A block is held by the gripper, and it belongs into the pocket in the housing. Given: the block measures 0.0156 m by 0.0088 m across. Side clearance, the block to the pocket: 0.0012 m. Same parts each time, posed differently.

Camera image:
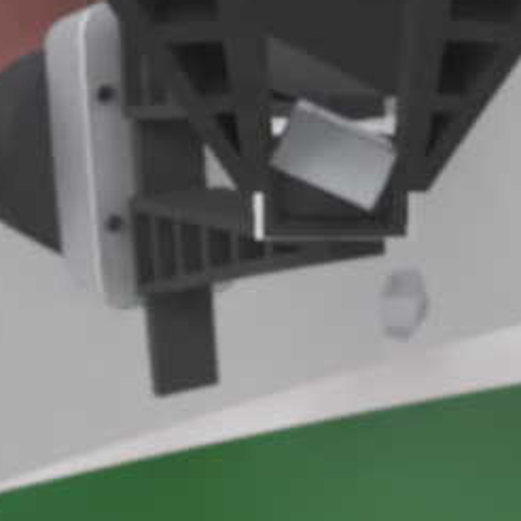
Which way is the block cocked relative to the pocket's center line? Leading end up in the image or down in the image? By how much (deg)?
0.0 degrees
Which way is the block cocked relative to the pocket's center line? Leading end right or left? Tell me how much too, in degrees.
0.0 degrees
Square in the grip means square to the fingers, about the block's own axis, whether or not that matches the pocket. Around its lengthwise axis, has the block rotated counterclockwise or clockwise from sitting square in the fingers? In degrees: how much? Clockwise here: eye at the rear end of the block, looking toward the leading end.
Clockwise, 25.7 degrees
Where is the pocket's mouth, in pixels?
(335, 186)
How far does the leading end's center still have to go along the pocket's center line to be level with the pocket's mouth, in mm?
Unclear when looking along the axis: about 0 to 15 mm. A look from the side would settle it.

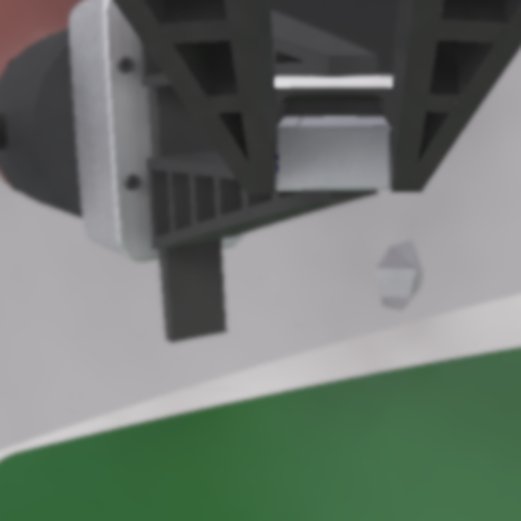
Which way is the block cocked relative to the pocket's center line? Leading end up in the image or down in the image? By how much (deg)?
0.0 degrees
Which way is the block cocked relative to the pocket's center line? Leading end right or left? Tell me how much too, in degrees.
0.0 degrees
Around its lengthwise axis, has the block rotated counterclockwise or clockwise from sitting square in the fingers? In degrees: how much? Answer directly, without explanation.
0.0 degrees
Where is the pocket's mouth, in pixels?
(333, 130)
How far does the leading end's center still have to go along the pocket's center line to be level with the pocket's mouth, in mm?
Unclear when looking along the axis: about 25 to 43 mm. A look from the side would settle it.

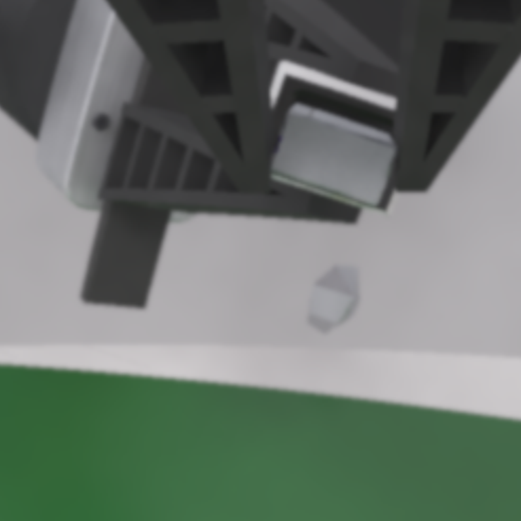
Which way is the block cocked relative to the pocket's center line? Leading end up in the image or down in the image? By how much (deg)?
Down, 0.3 degrees
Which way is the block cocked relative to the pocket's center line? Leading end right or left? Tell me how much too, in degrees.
0.0 degrees
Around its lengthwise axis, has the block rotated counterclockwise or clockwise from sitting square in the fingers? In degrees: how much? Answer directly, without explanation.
Clockwise, 19.4 degrees
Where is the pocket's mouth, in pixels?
(336, 143)
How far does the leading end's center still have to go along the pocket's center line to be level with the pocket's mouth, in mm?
Unclear when looking along the axis: about 5 to 20 mm. A look from the side would settle it.

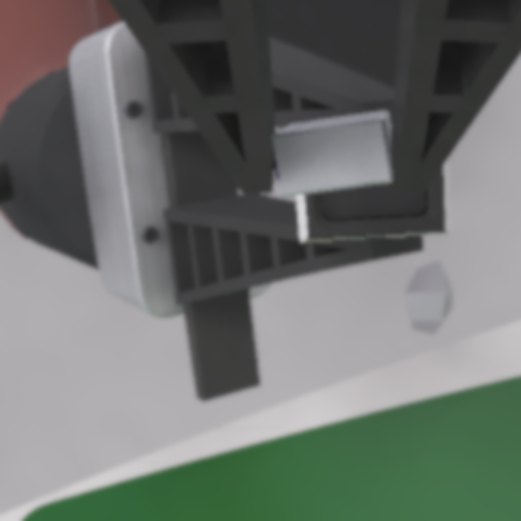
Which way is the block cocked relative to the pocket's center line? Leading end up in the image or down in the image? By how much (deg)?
0.0 degrees
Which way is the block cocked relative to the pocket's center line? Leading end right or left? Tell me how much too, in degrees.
Right, 4.9 degrees
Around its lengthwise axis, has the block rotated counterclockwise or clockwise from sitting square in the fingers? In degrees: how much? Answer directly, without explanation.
Counterclockwise, 8.8 degrees
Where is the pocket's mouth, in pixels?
(374, 188)
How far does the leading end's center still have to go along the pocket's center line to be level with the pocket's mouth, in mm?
Unclear when looking along the axis: about 6 to 22 mm. A look from the side would settle it.

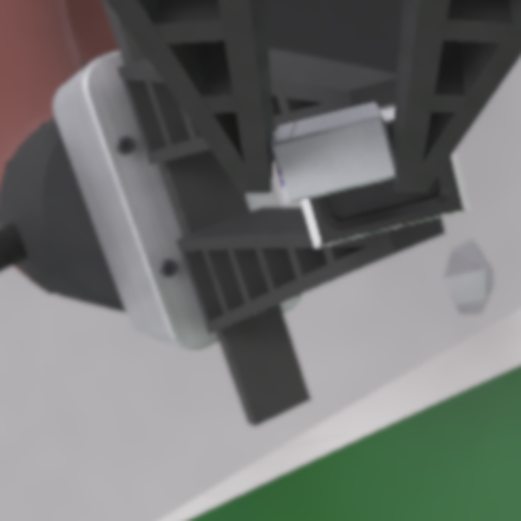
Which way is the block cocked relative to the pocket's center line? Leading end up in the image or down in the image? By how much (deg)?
Up, 2.5 degrees
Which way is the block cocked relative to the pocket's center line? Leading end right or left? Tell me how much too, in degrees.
Left, 0.1 degrees
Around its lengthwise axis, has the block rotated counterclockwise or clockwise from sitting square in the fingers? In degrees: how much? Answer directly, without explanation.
Counterclockwise, 14.4 degrees
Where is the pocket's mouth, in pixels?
(379, 177)
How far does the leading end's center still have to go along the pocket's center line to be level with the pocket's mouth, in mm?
Unclear when looking along the axis: about 0 to 13 mm. A look from the side would settle it.

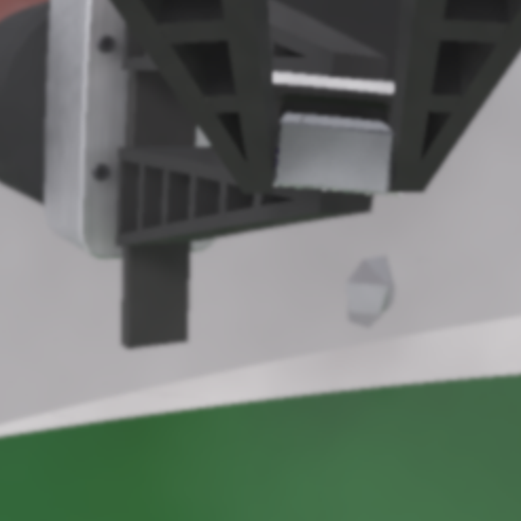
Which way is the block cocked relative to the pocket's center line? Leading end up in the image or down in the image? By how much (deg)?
Down, 0.2 degrees
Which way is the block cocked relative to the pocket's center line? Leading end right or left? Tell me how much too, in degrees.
Right, 0.3 degrees
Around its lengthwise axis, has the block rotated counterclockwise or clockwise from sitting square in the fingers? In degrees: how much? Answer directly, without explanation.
Clockwise, 5.8 degrees
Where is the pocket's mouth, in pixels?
(332, 137)
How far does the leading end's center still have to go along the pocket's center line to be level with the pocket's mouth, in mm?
Unclear when looking along the axis: about 6 to 22 mm. A look from the side would settle it.

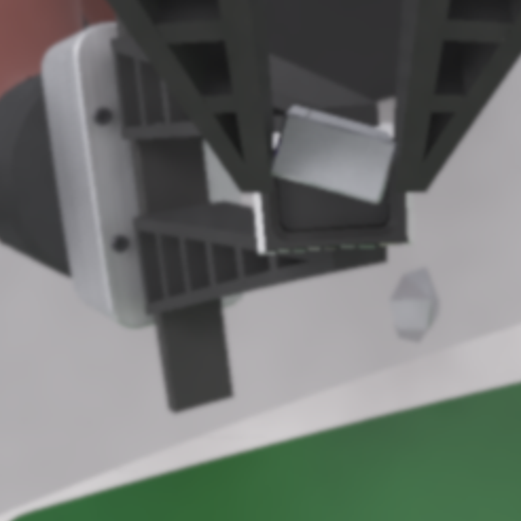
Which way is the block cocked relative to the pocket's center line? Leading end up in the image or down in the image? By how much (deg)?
0.0 degrees
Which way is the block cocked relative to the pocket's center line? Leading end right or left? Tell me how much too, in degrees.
0.0 degrees
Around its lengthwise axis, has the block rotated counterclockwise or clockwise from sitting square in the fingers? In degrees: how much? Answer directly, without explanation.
Clockwise, 16.3 degrees
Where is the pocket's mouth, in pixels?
(333, 198)
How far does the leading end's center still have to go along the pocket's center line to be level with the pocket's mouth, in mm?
Unclear when looking along the axis: about 0 to 16 mm. A look from the side would settle it.

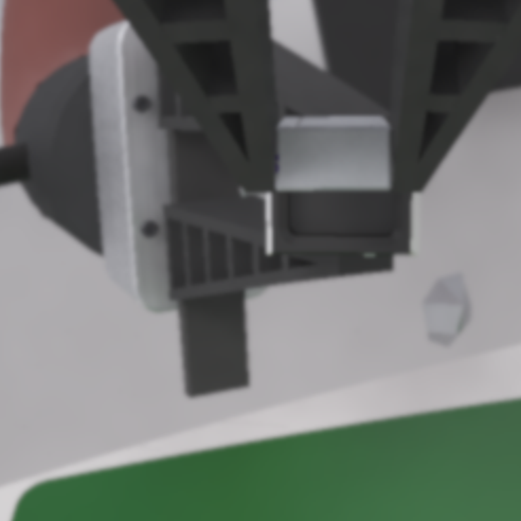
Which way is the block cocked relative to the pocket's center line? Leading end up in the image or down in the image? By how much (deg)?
Down, 0.1 degrees
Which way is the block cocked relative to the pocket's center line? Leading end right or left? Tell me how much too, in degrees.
Left, 4.4 degrees
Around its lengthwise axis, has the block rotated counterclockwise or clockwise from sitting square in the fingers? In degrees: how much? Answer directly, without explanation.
Counterclockwise, 0.4 degrees
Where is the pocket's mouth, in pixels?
(340, 205)
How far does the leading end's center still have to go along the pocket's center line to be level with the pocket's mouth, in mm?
Unclear when looking along the axis: about 4 to 20 mm. A look from the side would settle it.
